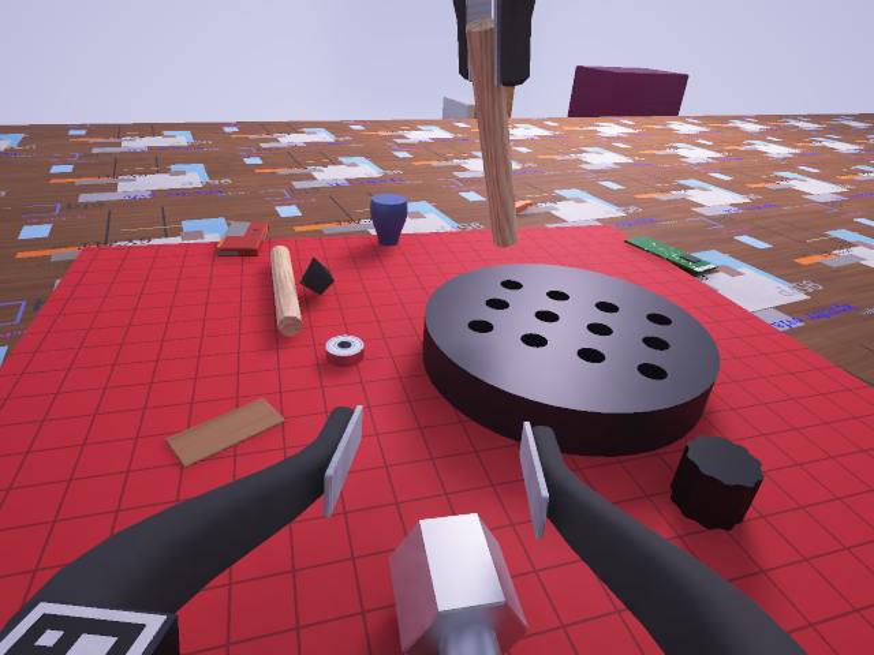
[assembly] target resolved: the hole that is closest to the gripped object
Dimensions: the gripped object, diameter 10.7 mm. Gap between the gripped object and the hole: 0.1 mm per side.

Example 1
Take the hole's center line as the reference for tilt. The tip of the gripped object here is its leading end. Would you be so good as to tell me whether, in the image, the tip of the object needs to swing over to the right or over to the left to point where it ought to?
It needs to swing 11° over to the left.
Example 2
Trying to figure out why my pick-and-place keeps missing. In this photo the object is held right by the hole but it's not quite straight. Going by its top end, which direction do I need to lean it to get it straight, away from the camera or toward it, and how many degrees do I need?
Away from the camera, 18°
